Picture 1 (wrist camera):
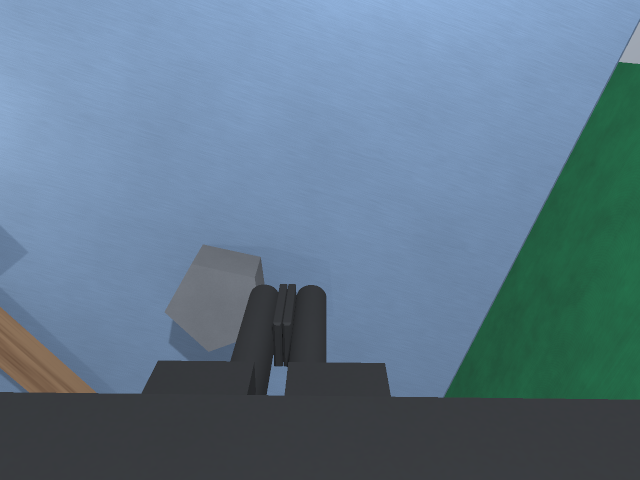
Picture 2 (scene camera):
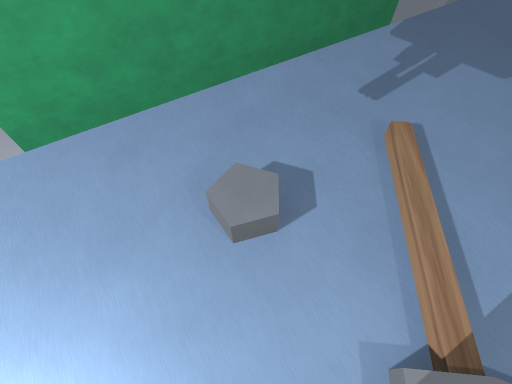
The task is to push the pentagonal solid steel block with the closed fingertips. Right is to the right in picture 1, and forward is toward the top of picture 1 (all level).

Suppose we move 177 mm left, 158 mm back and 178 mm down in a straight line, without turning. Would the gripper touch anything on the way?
No.
